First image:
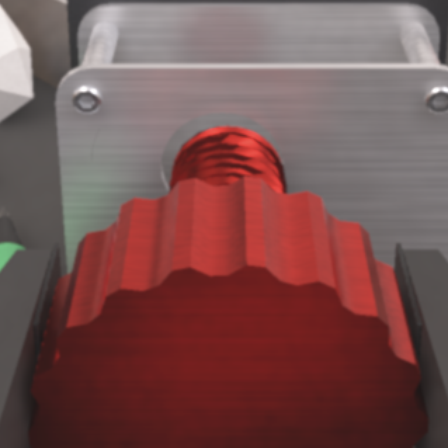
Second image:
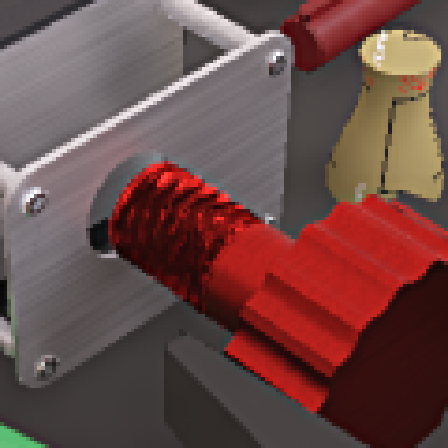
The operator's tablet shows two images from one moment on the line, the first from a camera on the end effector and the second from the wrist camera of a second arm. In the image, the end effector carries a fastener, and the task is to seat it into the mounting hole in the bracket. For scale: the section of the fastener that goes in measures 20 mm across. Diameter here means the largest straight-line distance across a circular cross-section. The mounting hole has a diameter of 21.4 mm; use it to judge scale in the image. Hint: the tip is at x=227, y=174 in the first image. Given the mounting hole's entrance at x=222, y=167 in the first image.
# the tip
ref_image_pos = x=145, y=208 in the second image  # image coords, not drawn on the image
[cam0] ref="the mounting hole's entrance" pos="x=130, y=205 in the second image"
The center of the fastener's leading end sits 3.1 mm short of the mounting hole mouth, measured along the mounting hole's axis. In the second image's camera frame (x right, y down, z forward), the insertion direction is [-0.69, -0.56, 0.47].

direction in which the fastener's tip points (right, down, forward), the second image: [-0.69, -0.56, 0.46]
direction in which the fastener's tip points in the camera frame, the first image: [0.00, -0.41, 0.91]
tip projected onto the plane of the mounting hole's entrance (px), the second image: x=134, y=200
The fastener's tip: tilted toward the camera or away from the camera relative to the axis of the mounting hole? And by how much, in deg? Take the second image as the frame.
0°
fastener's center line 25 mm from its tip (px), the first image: x=227, y=256
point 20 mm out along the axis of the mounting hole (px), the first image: x=221, y=229
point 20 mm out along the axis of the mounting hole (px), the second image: x=206, y=256
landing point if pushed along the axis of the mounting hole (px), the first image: x=227, y=165
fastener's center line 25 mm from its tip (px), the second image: x=243, y=274
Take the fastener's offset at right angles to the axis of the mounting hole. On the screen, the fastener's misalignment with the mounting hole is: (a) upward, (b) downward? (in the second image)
(a) upward
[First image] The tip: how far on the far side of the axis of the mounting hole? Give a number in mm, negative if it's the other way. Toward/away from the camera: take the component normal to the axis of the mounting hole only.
-0.5
